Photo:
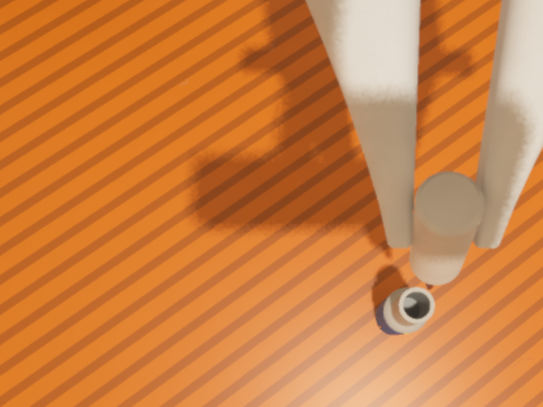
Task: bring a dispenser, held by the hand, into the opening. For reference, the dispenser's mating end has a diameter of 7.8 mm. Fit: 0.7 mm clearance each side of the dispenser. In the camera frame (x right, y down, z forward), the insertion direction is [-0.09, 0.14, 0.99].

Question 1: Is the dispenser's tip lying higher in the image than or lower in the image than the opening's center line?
higher

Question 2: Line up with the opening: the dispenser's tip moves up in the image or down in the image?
down

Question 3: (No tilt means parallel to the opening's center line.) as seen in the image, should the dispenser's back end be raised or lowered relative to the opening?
it should be lowered.

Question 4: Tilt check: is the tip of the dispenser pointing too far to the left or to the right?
right

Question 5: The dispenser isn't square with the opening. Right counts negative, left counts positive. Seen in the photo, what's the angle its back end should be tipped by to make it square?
-5°

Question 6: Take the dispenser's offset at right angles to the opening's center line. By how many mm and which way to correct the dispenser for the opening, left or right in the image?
0.8 mm left

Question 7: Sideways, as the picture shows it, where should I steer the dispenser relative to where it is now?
Further left

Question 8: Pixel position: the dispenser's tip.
(429, 287)

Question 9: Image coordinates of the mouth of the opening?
(416, 305)

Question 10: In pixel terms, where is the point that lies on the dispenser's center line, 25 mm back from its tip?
(435, 262)

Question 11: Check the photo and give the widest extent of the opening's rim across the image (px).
28 px

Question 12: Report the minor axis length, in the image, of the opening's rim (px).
27 px

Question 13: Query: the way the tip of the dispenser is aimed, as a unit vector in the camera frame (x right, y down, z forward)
[0.00, 0.30, 0.95]

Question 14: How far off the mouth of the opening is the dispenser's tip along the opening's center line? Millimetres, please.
Can't tell exactly from nearly end-on: roughly 14 to 34 mm. A look from the side would help.

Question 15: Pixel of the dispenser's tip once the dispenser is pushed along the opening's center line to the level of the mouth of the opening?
(419, 293)
